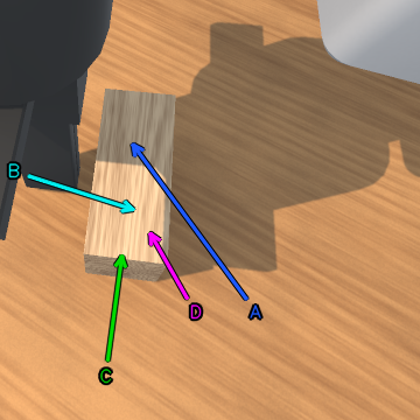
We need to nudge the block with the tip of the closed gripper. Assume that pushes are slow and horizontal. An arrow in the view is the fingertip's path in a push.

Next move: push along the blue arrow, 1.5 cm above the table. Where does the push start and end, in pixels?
From (246, 298) to (133, 145)

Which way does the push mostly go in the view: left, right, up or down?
up

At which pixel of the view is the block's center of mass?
(130, 184)

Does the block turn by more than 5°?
Yes.
